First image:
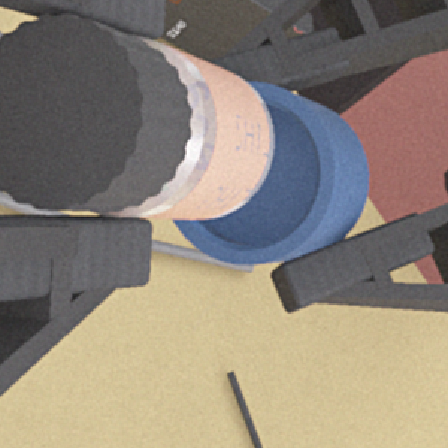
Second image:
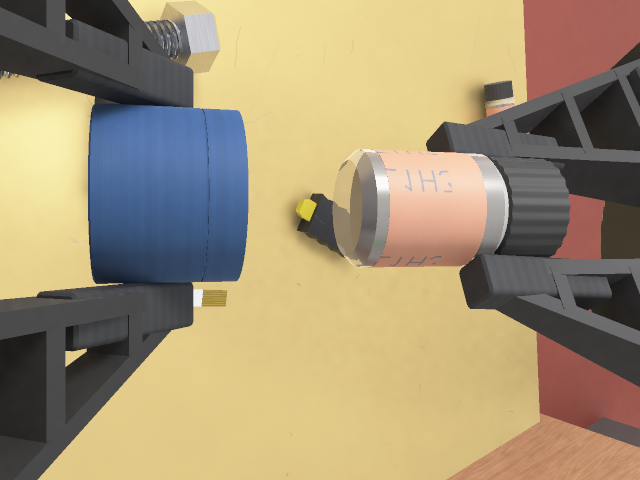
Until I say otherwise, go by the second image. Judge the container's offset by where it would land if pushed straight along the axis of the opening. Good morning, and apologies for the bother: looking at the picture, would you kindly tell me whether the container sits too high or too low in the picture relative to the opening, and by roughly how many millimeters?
Too low, by 2 mm
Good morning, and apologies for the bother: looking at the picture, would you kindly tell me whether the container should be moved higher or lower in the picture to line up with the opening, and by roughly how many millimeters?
Higher, by 2 mm
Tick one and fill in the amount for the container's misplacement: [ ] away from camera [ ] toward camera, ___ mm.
Toward camera, 3 mm
